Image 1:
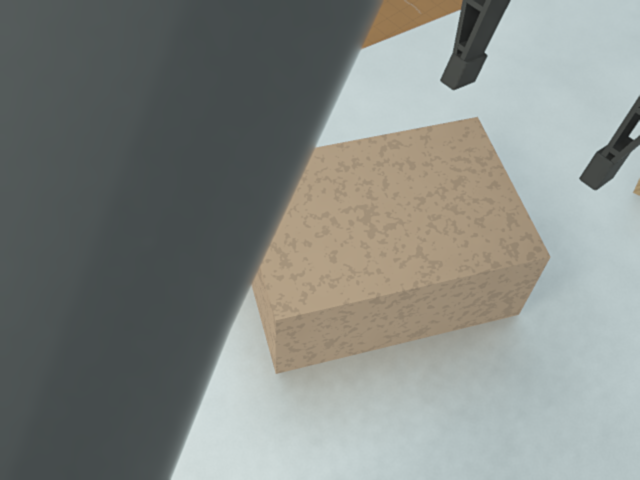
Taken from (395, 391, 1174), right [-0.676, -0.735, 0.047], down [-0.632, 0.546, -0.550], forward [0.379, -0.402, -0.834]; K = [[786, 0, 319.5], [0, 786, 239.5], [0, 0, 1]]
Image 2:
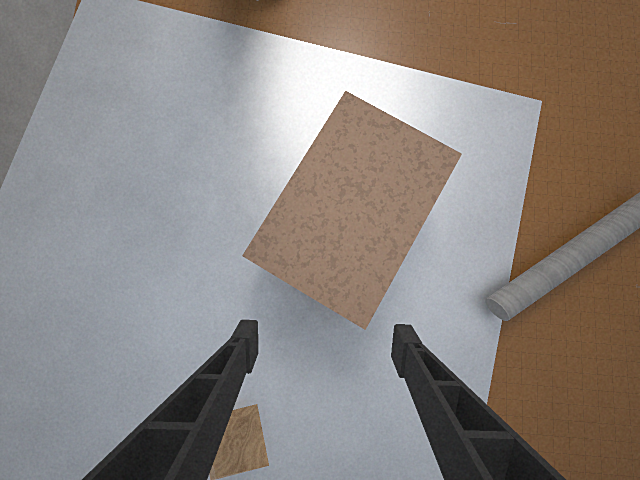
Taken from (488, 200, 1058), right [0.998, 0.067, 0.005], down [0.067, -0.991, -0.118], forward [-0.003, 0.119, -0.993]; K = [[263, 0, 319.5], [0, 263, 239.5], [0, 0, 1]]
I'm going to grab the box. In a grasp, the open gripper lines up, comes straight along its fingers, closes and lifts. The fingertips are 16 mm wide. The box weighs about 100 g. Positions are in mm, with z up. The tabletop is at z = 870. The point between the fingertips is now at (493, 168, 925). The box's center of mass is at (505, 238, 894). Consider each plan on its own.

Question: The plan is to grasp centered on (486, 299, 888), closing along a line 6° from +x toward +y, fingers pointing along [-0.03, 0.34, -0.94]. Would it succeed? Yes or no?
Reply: No

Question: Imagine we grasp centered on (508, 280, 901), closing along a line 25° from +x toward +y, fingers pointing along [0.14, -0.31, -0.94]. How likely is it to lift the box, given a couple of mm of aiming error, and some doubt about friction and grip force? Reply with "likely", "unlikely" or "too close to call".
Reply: unlikely

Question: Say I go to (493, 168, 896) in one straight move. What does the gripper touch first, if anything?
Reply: Nothing

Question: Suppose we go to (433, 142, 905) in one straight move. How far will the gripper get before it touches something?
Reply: All the way
